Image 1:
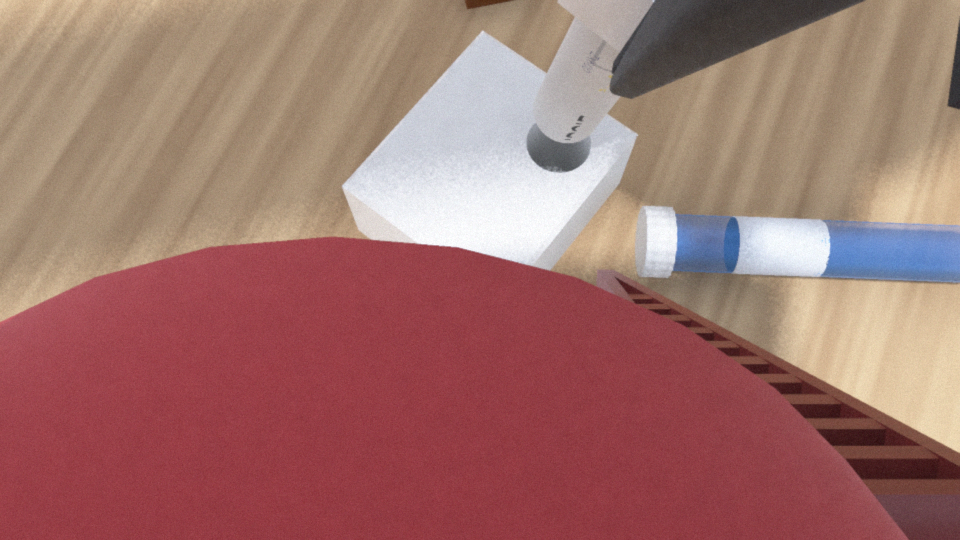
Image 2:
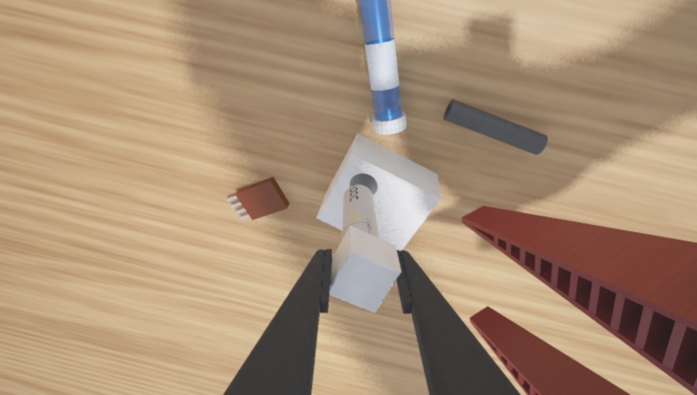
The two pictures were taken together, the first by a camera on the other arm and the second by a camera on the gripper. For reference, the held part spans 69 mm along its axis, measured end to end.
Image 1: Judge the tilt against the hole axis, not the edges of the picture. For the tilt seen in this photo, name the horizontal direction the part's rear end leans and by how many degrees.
Right, 8°
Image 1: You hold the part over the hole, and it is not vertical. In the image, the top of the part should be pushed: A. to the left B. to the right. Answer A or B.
A
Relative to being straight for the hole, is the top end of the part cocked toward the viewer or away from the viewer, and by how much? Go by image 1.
Toward the viewer, 8°
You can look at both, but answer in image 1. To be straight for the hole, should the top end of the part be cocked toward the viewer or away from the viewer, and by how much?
Away from the viewer, 8°
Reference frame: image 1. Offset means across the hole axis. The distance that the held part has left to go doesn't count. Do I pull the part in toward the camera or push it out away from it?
Pull it in toward the camera, 1.2 mm.
